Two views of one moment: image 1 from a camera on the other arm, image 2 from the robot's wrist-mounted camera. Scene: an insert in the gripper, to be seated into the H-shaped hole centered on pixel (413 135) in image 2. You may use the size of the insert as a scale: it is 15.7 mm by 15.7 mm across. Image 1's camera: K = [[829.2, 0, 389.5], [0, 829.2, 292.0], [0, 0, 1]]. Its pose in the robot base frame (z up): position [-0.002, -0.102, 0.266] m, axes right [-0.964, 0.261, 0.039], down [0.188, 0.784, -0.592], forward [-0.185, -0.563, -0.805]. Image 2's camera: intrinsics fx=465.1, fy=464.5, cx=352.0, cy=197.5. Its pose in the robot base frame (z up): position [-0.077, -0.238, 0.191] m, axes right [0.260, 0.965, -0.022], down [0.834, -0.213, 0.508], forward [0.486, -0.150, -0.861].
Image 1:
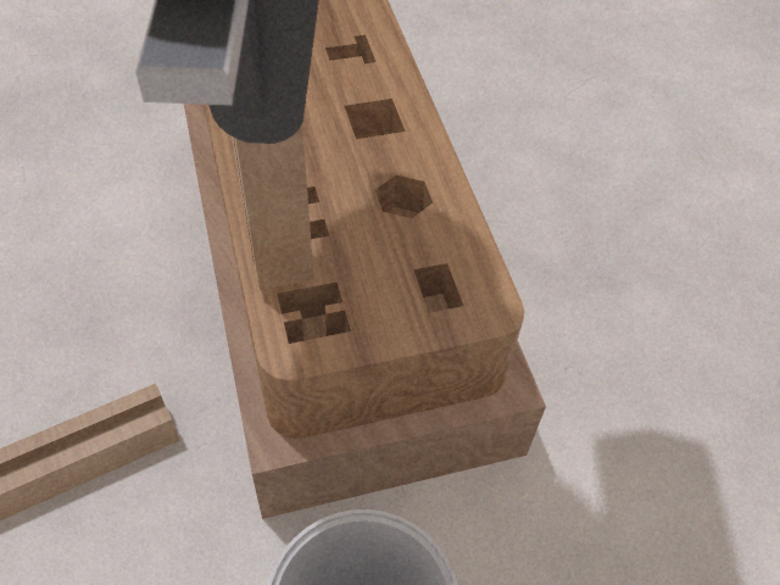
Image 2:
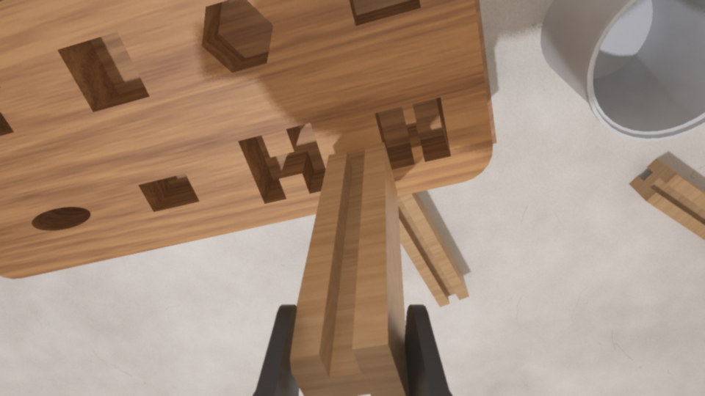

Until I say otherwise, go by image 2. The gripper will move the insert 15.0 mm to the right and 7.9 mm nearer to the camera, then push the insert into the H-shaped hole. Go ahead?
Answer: Yes. It's already straight, so go ahead.

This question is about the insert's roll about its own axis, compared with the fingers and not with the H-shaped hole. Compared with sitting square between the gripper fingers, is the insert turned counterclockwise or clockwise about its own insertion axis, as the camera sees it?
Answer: Counterclockwise

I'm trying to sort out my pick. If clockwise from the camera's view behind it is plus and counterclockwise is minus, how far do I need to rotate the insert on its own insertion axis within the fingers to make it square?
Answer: 15°
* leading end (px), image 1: (281, 264)
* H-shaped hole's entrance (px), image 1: (313, 312)
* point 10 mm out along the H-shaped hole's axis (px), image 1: (312, 291)
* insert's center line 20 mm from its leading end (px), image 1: (276, 217)
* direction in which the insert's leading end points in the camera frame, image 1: [-0.03, 0.62, 0.79]
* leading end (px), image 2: (363, 173)
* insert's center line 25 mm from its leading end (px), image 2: (360, 223)
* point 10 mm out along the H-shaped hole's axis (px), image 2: (417, 150)
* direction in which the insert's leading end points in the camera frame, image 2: [0.05, -0.52, 0.85]
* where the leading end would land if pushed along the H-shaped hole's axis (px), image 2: (363, 166)
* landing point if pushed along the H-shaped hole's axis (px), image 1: (282, 273)
